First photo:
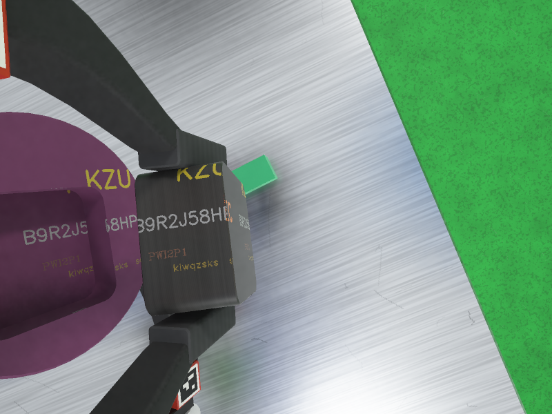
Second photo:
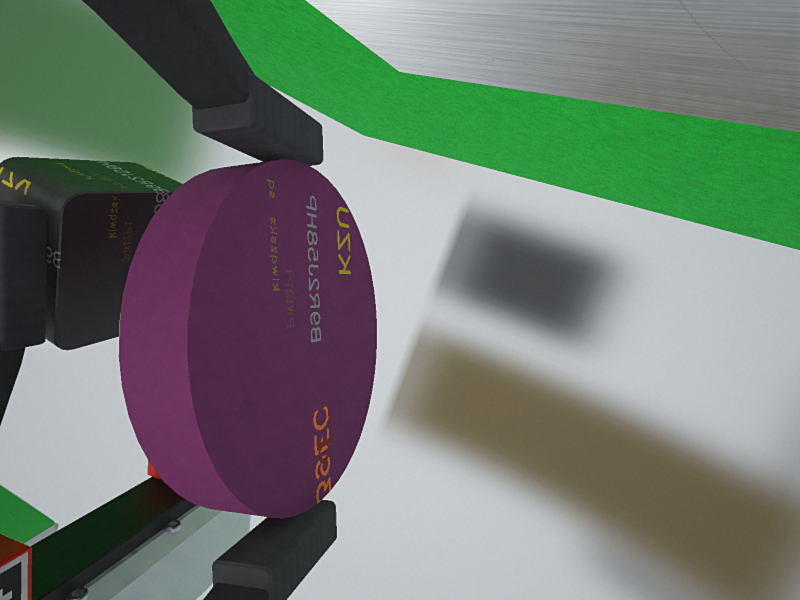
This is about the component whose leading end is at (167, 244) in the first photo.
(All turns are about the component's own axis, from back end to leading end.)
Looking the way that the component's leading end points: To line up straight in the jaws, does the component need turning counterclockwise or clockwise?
Counterclockwise

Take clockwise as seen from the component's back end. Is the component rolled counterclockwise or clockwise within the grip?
Clockwise
